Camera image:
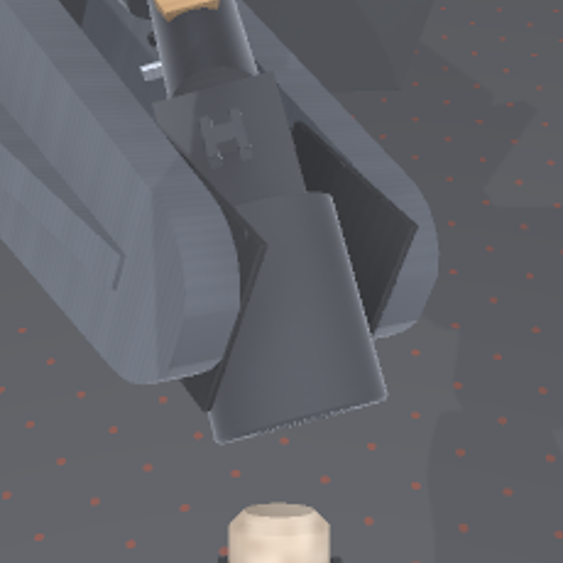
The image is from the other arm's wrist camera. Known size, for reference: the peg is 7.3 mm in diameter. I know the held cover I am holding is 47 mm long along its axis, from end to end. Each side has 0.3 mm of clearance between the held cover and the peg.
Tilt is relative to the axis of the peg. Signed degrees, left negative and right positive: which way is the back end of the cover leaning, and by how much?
-14.8°
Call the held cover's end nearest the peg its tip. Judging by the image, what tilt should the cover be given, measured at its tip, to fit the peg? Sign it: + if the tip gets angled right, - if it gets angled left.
-14.8°
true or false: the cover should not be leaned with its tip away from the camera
false
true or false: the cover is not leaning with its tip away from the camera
true
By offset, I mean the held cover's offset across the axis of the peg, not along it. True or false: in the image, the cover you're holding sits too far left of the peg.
False
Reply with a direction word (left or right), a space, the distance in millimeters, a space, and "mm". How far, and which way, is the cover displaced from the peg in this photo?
right 1.7 mm
